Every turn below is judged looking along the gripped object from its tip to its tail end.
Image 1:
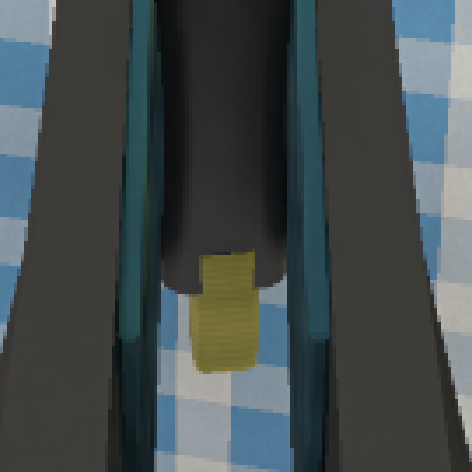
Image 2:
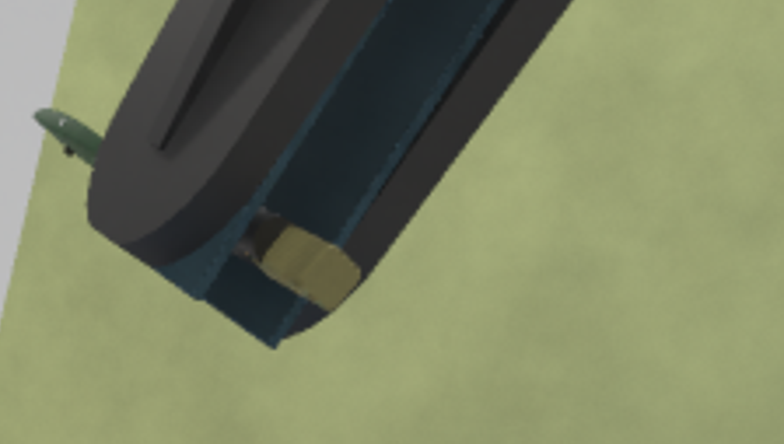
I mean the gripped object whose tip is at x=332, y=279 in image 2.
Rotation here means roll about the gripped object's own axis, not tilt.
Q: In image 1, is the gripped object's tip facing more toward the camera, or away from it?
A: Away
